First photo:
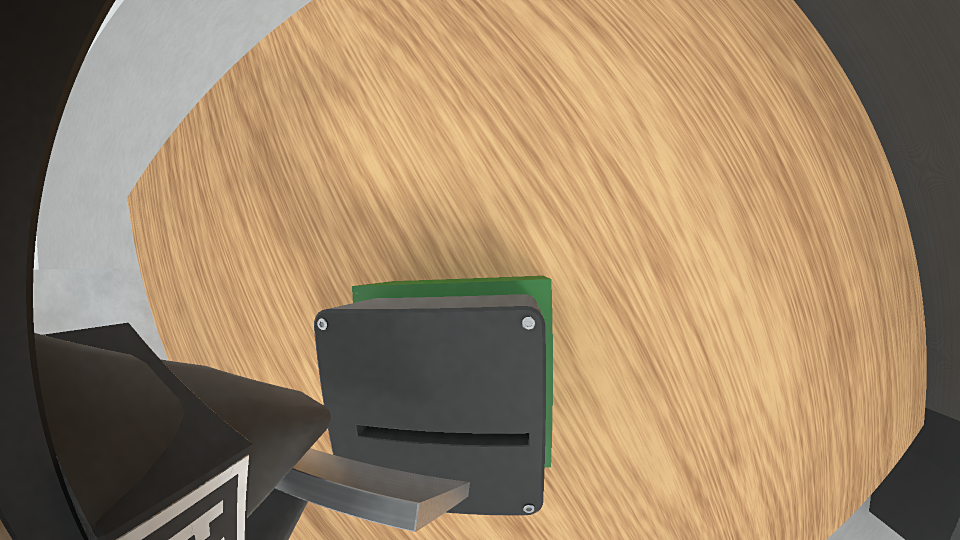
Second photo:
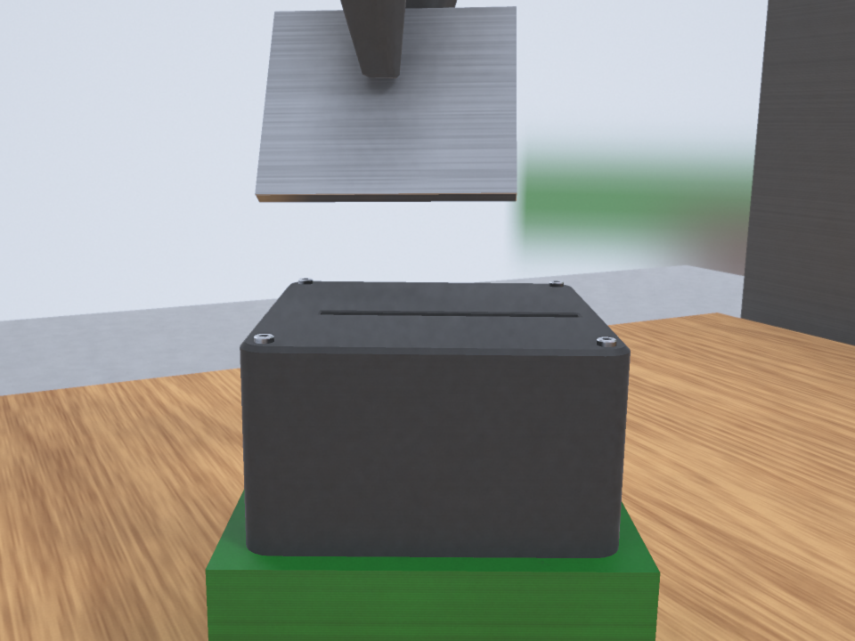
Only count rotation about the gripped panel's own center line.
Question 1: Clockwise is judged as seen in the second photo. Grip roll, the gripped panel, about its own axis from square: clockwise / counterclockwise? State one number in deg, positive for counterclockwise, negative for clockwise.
-23.2
